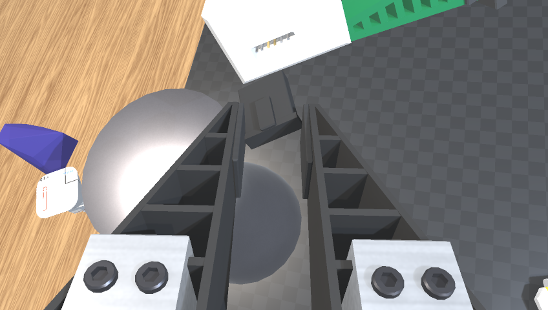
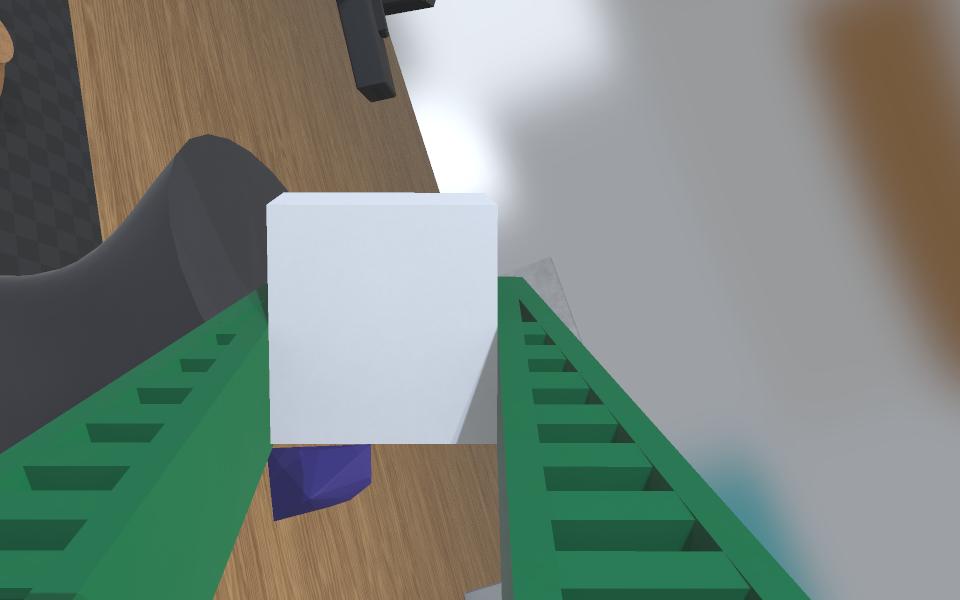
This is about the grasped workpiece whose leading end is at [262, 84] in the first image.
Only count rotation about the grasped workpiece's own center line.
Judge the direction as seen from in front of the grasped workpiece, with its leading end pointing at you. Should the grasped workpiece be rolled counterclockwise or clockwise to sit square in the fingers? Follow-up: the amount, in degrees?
25.7 deg counterclockwise
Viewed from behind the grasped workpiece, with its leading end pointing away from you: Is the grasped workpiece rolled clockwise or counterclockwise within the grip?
Counterclockwise
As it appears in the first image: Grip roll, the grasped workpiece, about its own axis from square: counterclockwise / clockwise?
Counterclockwise
